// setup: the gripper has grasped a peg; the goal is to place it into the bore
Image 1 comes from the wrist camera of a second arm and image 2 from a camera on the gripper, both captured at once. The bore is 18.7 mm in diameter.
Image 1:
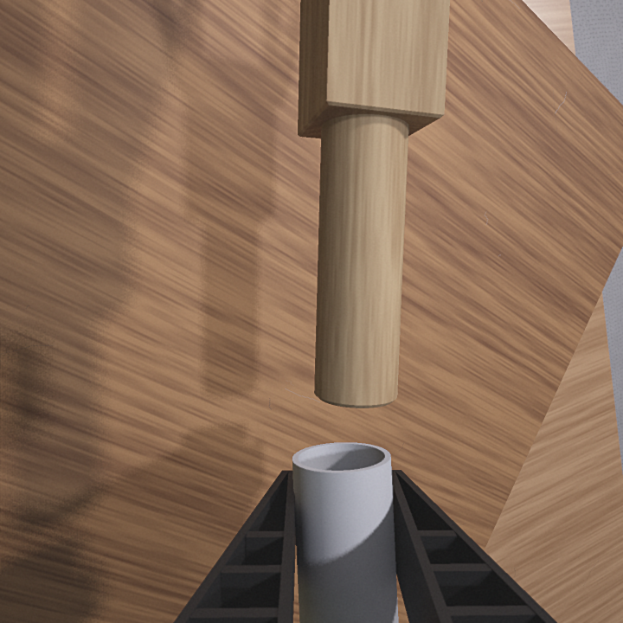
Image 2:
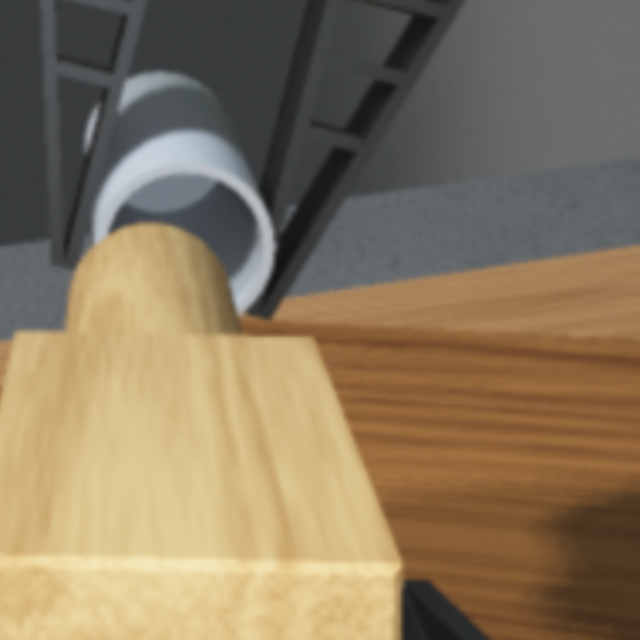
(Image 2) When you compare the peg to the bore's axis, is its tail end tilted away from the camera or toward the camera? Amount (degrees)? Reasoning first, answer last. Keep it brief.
If it were straight, the peg would be seen about 20° from end-on
It's seen about 14° from end-on
Its tail end leans 20 - 14 = 6° toward the camera, so its tip points away from the camera
So: toward, 6°
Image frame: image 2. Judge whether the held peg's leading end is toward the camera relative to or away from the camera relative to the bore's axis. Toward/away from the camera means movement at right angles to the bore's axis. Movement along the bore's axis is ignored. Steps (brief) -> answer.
Image 2: tip at [150, 303], bore at [184, 248]
Image 1: tip at [355, 397], bore at [341, 456]
Let g be the gap along the axis, d the offset away from image 2's camera, and s the offset to the right in image 2
s ≈ -5.1 mm
In image 2 it looks 5.0 mm out along the axis: 0.33 g + 0.94 d + 0.03 s = 5.0
In image 1 it looks 12.4 mm out along the axis: 0.96 g + 0.25 d - 0.14 s = 12.4
Solving: g = 11.8 mm, d = 1.3 mm
So: away
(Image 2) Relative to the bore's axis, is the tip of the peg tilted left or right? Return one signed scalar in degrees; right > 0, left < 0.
1
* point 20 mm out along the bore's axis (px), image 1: [337, 363]
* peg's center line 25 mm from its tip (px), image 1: [359, 285]
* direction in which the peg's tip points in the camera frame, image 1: [-0.03, 1.00, 0.09]
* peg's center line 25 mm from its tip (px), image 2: [154, 364]
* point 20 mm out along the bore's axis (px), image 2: [198, 308]
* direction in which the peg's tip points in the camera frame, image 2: [0.03, -0.08, 1.00]
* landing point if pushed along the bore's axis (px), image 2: [144, 268]
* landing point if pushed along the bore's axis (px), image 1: [357, 450]
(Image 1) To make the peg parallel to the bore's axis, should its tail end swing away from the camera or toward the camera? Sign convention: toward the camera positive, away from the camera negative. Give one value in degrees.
-5
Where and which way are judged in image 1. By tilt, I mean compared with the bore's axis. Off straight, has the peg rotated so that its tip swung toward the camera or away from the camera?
Away from the camera
